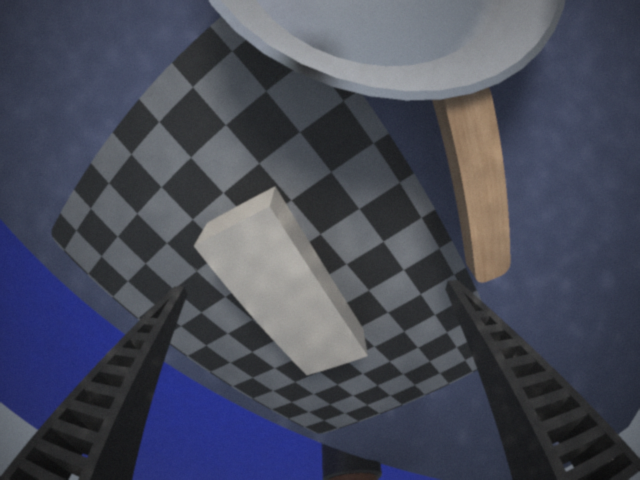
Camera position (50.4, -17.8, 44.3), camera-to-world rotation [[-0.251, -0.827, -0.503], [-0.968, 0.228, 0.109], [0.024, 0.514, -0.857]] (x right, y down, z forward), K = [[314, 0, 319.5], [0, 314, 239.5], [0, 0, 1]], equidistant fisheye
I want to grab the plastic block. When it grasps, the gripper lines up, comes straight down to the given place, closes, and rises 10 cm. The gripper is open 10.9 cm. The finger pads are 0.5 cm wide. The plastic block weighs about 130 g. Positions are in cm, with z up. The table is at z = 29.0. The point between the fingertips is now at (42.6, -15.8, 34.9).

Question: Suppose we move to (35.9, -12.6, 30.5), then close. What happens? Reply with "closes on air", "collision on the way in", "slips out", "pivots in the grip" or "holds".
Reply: holds

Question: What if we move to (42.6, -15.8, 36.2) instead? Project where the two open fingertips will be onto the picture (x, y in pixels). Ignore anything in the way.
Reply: (175, 313) and (457, 306)

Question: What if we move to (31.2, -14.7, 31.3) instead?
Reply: (266, 376) and (413, 370)

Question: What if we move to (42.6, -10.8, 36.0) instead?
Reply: (97, 322) and (332, 332)

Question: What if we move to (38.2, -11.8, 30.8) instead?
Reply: (186, 311) and (359, 311)

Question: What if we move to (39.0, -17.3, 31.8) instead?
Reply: (257, 298) and (452, 291)

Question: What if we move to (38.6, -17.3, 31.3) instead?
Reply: (261, 298) and (449, 291)

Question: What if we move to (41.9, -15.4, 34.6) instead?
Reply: (188, 300) and (435, 295)
